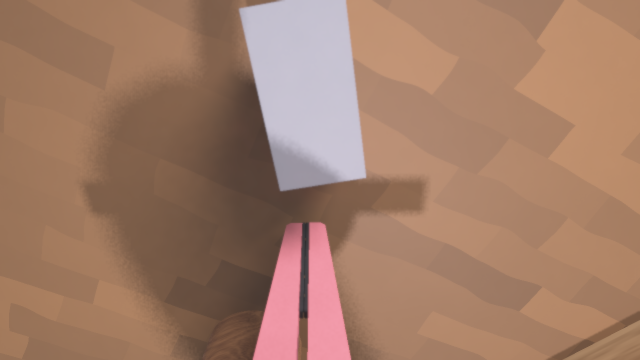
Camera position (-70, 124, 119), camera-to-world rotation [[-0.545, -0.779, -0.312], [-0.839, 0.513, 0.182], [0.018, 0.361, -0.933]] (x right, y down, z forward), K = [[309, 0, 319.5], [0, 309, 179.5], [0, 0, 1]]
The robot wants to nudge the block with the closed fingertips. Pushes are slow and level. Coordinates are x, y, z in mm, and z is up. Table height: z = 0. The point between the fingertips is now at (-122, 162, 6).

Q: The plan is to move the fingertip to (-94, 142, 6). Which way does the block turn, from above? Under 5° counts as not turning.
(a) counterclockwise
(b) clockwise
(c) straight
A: c

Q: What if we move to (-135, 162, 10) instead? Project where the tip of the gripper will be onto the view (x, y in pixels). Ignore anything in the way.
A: (323, 253)

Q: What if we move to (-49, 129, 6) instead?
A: (265, 10)

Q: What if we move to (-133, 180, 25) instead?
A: (281, 294)
